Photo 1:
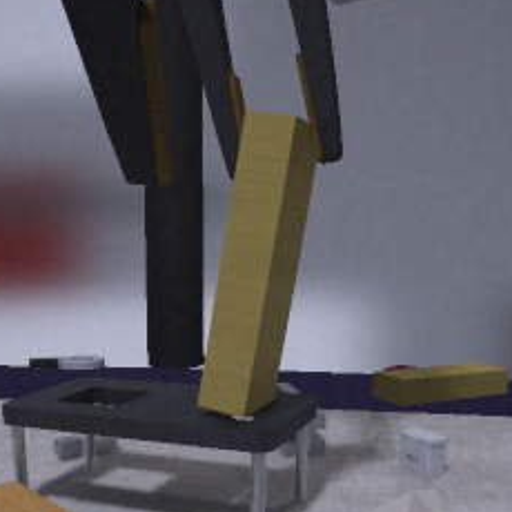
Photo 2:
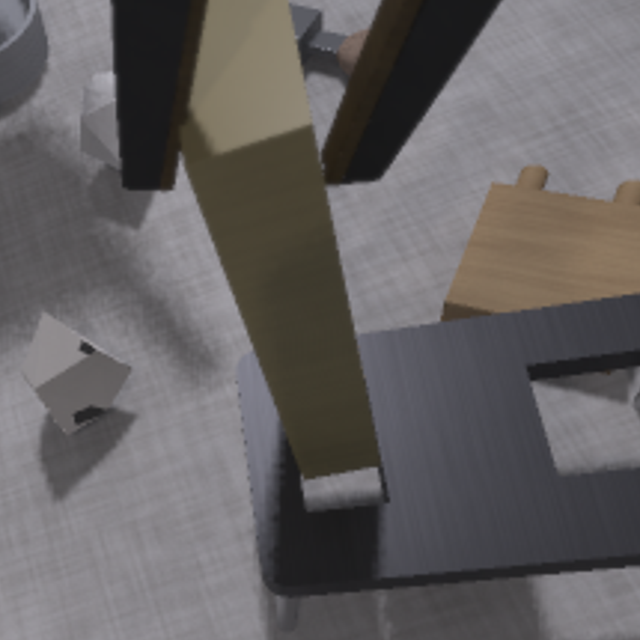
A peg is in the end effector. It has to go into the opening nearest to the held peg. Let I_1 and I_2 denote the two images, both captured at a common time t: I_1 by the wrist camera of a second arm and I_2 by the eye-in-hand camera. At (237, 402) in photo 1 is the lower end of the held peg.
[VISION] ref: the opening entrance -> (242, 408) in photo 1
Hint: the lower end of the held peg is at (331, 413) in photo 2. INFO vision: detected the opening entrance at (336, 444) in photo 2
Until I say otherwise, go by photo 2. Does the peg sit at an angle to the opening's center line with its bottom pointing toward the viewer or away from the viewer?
away

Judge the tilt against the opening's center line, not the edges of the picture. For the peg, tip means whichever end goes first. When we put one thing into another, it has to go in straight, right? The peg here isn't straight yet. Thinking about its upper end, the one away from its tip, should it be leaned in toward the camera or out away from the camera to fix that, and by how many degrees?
Out away from the camera, 2.5 degrees.

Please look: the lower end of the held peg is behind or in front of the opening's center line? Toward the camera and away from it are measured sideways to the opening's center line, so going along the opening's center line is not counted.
behind

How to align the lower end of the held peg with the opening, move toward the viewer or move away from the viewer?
toward
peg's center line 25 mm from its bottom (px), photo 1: (249, 332)
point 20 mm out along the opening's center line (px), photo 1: (243, 352)
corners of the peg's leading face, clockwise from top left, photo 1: (197, 405), (231, 389), (273, 400), (243, 418)
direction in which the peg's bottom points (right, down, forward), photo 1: [-0.16, 0.93, 0.32]
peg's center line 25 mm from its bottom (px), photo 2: (315, 353)
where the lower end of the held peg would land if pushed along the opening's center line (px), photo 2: (331, 420)
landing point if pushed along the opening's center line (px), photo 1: (237, 412)
